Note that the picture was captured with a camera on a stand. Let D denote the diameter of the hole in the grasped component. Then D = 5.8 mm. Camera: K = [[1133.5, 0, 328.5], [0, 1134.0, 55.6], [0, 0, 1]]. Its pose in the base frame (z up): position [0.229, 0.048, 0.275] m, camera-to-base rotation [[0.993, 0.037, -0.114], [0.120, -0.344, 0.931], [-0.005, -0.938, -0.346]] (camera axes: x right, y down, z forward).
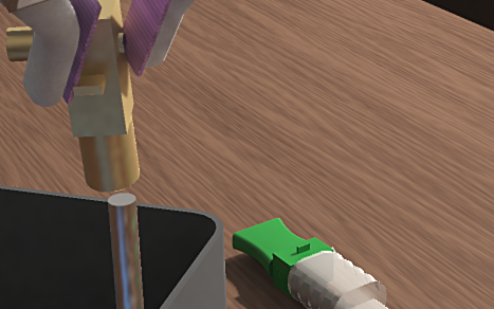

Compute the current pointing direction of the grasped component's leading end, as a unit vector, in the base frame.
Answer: [0.02, 0.14, -0.99]
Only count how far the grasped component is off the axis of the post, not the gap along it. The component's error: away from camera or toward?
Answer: Toward the camera.
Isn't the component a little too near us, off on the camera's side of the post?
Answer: Yes
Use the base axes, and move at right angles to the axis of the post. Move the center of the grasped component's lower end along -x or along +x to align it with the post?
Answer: +x
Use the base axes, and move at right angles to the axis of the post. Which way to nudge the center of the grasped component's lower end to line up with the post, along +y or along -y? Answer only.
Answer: +y
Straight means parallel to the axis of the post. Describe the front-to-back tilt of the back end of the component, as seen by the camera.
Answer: Leaning toward the camera
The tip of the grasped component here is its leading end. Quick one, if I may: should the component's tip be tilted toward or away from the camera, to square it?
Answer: Toward
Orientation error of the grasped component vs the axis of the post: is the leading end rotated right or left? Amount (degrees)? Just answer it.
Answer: 4 deg right
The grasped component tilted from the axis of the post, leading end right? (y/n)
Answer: Yes
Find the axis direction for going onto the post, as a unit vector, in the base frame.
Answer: [0.00, 0.00, -1.00]
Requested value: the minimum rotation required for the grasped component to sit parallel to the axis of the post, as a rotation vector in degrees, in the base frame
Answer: [-8, 1, 0]
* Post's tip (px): (121, 199)
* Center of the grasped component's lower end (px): (112, 177)
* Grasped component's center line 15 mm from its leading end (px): (102, 109)
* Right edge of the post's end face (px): (136, 197)
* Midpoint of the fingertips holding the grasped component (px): (94, 73)
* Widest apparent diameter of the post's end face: 28 px
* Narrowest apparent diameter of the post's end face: 13 px
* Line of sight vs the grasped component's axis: 57 deg
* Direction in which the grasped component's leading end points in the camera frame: [0.04, 0.88, 0.47]
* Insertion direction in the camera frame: [0.00, 0.94, 0.35]
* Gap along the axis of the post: 5 mm
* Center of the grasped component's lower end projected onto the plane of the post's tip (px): (114, 202)
